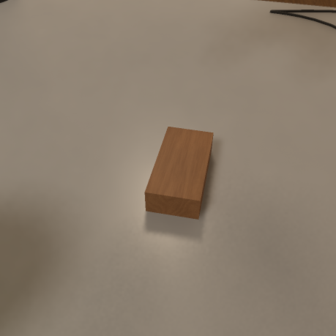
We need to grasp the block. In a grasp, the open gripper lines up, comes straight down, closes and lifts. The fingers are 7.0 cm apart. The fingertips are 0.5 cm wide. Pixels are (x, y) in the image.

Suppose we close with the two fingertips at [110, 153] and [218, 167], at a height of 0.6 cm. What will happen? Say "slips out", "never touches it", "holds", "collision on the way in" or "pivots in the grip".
holds
